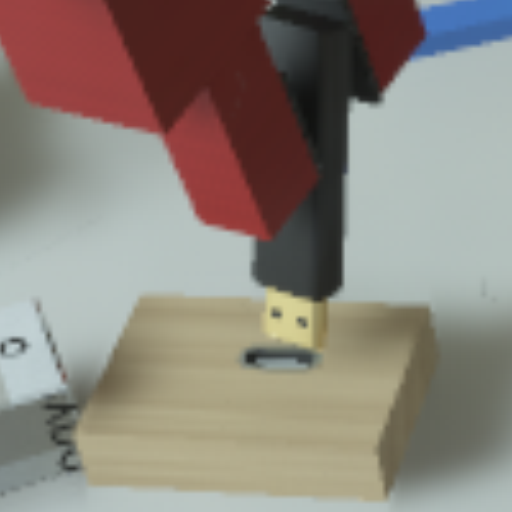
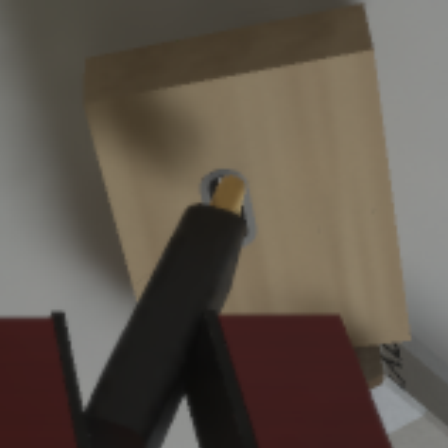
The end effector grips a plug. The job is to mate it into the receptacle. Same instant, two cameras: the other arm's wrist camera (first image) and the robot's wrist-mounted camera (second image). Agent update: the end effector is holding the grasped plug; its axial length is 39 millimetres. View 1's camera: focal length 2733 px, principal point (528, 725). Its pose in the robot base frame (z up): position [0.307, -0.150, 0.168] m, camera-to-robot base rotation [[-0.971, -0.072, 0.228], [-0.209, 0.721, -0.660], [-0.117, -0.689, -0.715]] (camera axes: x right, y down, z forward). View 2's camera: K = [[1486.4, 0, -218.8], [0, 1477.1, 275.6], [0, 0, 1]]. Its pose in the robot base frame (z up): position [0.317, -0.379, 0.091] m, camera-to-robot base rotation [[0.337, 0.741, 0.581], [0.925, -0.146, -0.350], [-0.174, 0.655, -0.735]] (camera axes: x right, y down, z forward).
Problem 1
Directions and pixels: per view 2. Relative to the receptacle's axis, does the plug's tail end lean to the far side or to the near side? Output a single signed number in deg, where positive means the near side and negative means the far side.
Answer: 6

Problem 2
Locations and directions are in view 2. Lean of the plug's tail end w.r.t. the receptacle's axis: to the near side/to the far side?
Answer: Near side

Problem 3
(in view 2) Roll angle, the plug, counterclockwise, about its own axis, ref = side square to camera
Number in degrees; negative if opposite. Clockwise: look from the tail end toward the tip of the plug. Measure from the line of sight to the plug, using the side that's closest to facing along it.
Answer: 10

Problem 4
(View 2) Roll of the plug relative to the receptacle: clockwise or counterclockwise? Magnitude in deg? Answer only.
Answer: Clockwise, 19°

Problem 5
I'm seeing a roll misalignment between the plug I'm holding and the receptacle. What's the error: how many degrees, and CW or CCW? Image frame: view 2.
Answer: 19° CW

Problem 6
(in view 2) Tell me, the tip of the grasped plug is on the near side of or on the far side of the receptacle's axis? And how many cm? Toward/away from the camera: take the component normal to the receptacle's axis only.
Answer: Near side, 0.24 cm
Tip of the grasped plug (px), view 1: (295, 340)
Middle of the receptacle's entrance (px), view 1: (280, 358)
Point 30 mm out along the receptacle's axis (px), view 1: (231, 145)
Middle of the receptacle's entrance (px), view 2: (228, 209)
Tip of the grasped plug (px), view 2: (227, 209)
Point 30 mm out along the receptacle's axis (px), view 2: (244, 427)
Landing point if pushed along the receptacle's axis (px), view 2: (226, 190)
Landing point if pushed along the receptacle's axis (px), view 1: (299, 360)

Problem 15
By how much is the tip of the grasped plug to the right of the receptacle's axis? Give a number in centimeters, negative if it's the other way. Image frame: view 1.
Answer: 0.22

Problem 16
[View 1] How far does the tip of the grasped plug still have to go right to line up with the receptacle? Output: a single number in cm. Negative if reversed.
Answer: -0.22
